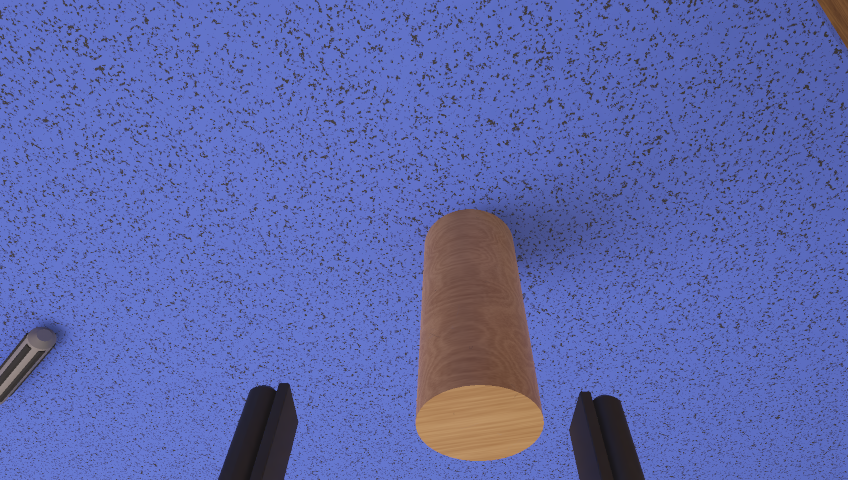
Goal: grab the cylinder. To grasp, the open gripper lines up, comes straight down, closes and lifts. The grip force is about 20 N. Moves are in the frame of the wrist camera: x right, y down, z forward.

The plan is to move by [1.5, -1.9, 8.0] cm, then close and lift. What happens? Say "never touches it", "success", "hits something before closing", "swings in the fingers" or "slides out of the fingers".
slides out of the fingers

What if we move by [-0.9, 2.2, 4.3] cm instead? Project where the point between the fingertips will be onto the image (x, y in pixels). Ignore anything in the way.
[399, 434]
